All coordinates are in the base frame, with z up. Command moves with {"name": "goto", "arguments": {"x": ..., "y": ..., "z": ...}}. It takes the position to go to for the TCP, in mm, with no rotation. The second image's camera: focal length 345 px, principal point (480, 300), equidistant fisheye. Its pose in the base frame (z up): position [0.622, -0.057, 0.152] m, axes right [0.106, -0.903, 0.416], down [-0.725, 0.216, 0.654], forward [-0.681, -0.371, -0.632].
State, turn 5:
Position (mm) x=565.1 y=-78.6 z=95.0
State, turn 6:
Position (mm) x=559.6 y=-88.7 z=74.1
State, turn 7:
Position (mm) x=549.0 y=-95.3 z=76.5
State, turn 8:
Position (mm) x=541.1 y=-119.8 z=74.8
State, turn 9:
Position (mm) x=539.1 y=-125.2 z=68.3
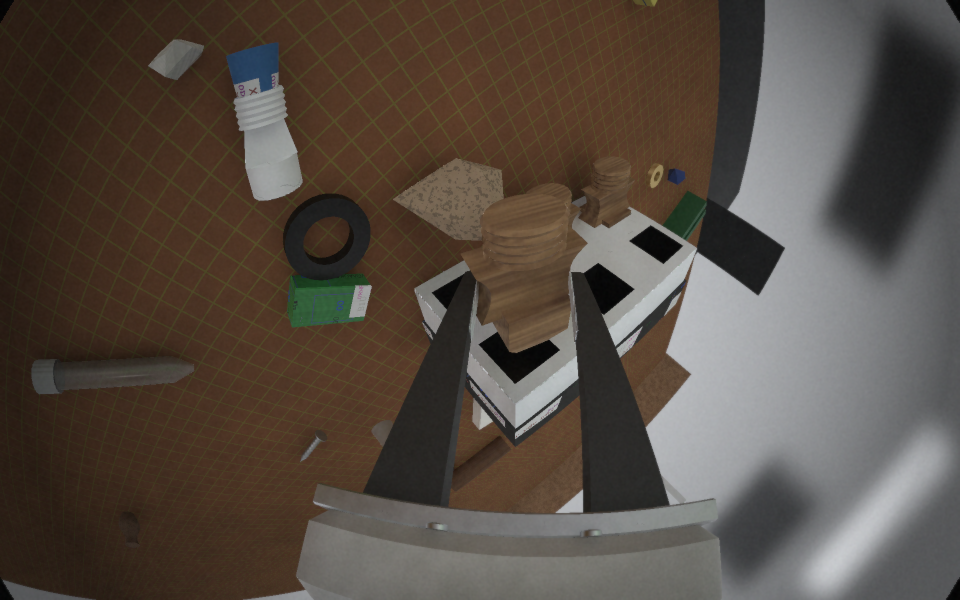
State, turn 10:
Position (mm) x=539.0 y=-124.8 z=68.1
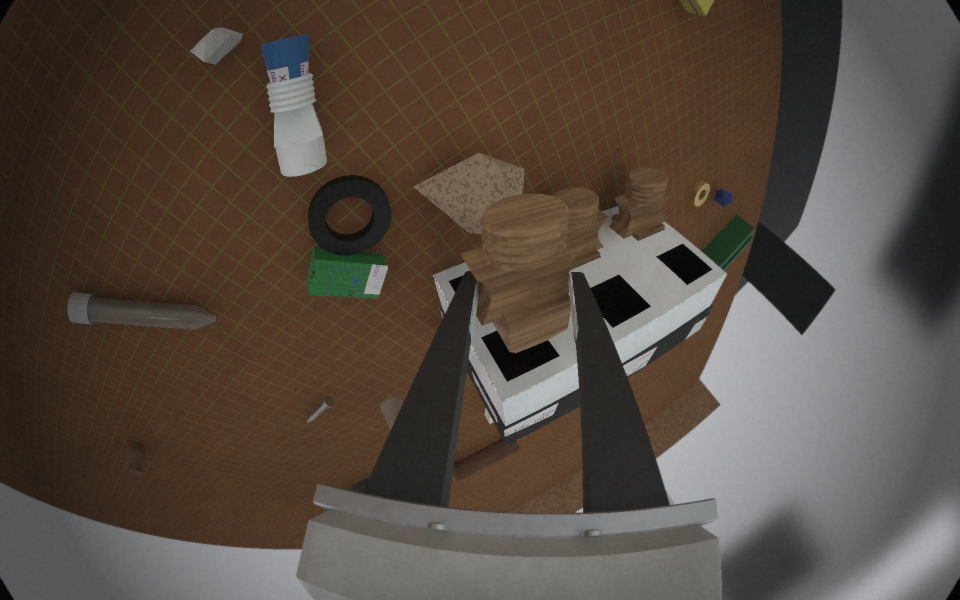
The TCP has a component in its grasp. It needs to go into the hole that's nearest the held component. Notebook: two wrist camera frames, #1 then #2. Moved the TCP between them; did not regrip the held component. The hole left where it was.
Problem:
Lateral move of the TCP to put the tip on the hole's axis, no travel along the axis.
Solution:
{"name": "goto", "arguments": {"x": 538.7, "y": -123.4, "z": 66.1}}
